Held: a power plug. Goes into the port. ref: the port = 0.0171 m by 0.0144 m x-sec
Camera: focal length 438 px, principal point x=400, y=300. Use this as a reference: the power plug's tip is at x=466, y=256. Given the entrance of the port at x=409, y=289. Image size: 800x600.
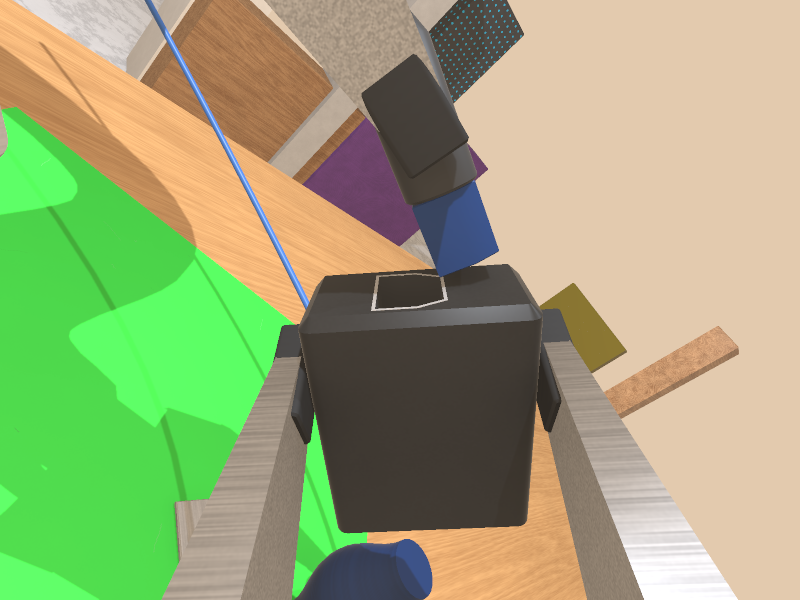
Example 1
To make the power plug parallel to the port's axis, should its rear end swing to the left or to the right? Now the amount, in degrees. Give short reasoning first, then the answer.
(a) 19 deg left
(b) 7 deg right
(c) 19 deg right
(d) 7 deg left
Leading end at x=466, y=256
20 mm back along its center line: x=435, y=174
If it were straight, that would be at x=465, y=168
The difference has a component of 29.9 px to the left
At about 4.66 px/mm, that's 29.9 / 4.66 = 6.4 mm
Its rear end leans asin(6.4 / 20) = 19° that way, so its leading end points to the right
So: c
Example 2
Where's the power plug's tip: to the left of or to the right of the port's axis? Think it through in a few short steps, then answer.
Leading end at x=466, y=256, port at x=409, y=289
Gap along the axis ≈ 4.2 mm
Pushed straight in, it lands at x=466, y=272
Its miss has a component of 57.3 px to the right
Scale that way ≈ 4.36 px/mm
Offset = 57.3 / 4.36 = 13.1 mm
So: right
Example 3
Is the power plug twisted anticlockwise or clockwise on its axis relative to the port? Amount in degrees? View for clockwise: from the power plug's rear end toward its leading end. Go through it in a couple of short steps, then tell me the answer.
Across its leading end, its midline runs from x=437, y=267 to x=494, y=245
Matched to the port, that would run from x=437, y=267 to x=494, y=245
So it's rolled about 0°
So: 0 deg
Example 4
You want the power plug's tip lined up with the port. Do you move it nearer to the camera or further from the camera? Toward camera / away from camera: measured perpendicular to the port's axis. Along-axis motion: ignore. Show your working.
Leading end at x=466, y=256, port at x=409, y=289
Gap along the axis ≈ 4.2 mm
Pushed straight in, it lands at x=466, y=272
Its miss has a component of 14.7 px further from the camera
Scale that way ≈ 1.74 px/mm
Offset = 14.7 / 1.74 = 8.4 mm
So: nearer
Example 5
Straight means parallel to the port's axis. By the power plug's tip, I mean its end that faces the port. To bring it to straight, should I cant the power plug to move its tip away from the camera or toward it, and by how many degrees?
Tip away from the camera, 4°
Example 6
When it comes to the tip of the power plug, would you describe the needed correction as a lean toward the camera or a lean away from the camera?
Away
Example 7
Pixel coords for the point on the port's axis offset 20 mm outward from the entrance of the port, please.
x=403, y=200
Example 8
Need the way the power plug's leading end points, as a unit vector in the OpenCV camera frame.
[0.38, 0.87, 0.32]
